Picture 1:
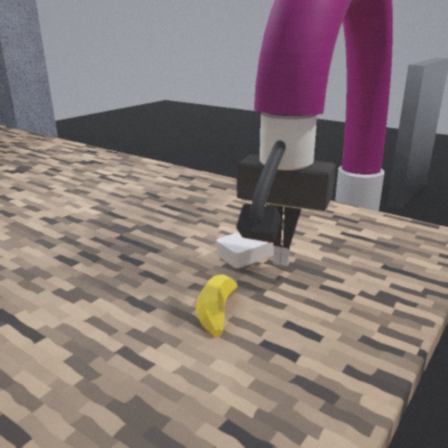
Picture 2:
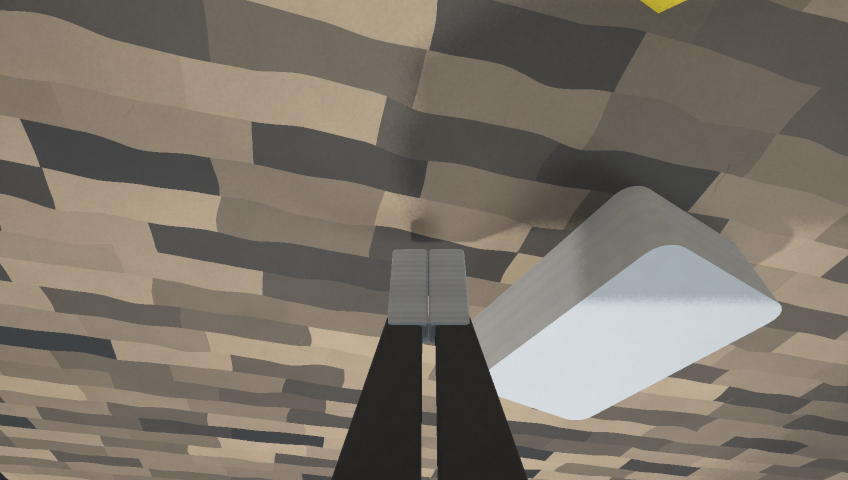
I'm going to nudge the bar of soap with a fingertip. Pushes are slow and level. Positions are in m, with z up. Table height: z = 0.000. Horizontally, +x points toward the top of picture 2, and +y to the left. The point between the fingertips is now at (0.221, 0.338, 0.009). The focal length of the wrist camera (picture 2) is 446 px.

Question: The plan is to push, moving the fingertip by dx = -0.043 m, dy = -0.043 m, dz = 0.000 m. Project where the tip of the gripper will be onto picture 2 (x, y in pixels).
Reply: (551, 346)

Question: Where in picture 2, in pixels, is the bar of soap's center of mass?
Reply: (601, 320)

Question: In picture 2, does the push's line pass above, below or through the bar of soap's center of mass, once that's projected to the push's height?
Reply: Below it

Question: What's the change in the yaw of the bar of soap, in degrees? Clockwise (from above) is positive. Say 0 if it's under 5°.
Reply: -37

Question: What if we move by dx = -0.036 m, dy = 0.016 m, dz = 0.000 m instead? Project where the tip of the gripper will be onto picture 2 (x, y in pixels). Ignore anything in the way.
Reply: (380, 333)
